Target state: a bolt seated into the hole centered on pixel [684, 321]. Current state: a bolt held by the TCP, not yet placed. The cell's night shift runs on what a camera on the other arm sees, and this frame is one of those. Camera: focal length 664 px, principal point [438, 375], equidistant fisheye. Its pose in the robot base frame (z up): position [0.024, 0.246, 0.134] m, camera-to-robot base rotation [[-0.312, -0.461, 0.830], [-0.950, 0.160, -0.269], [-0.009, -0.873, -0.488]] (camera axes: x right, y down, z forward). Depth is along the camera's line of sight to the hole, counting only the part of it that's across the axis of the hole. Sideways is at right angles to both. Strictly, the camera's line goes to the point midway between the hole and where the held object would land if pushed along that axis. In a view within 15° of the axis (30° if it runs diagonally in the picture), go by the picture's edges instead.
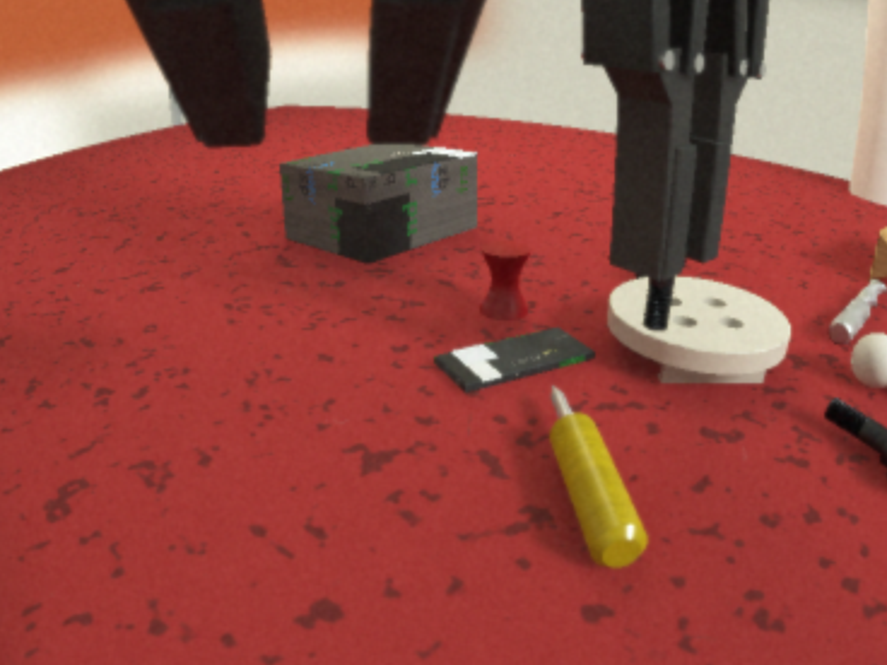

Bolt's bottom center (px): [654, 326]
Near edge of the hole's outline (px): [683, 326]
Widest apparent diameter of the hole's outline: 27 px
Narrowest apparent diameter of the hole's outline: 10 px
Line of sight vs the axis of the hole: 67 deg
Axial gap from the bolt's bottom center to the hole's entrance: 6.4 mm
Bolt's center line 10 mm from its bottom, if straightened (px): [659, 295]
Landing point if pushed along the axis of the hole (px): [652, 345]
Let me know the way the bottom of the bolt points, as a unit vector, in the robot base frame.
[0.00, 0.02, -1.00]
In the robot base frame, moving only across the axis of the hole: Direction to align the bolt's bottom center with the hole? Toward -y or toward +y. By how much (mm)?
-y, 21.9 mm
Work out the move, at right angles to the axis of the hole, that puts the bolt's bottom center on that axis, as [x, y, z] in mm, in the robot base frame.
[12.0, -21.9, 0.0]
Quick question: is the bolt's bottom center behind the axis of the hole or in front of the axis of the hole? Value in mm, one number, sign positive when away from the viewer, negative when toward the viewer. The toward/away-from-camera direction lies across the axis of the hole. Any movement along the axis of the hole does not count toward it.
-23.2
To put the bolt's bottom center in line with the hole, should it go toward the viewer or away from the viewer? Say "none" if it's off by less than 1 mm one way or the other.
Away
